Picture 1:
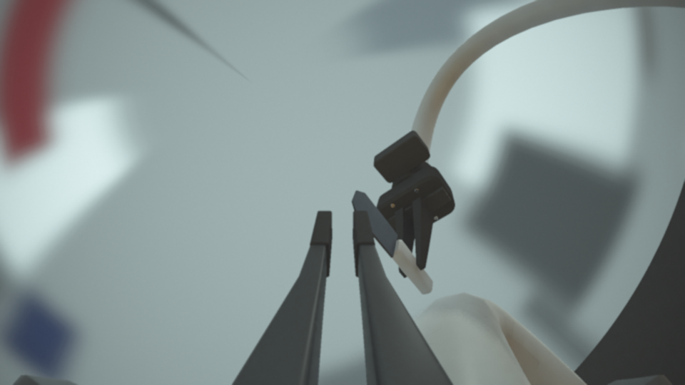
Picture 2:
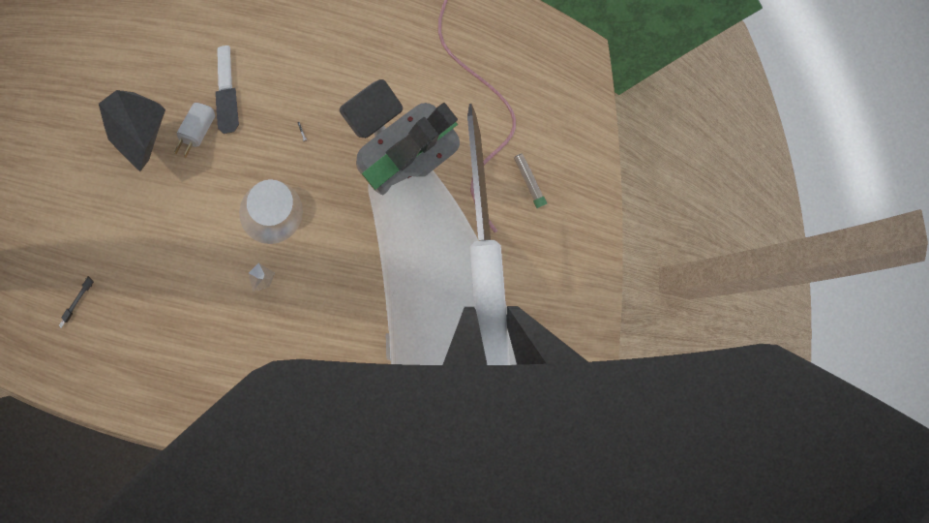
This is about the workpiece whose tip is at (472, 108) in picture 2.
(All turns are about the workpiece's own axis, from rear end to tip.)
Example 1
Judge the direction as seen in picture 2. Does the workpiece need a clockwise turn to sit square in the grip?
Yes

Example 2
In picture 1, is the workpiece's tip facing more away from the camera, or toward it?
Toward
